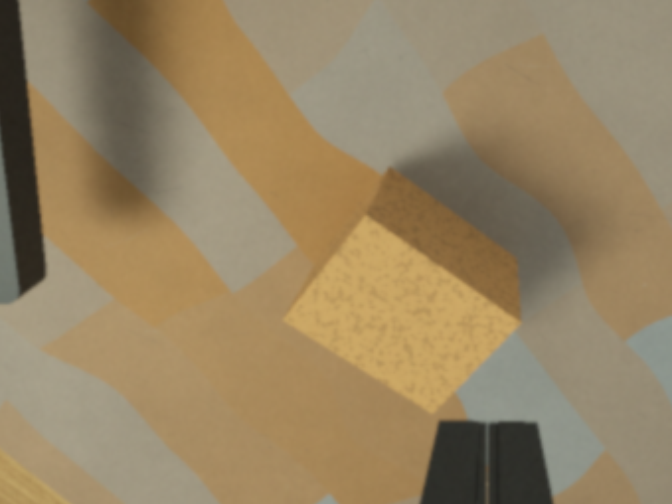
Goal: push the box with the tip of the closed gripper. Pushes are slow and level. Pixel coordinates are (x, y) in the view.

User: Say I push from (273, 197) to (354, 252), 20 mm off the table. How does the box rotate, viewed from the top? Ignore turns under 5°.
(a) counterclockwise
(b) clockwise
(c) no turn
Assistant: c
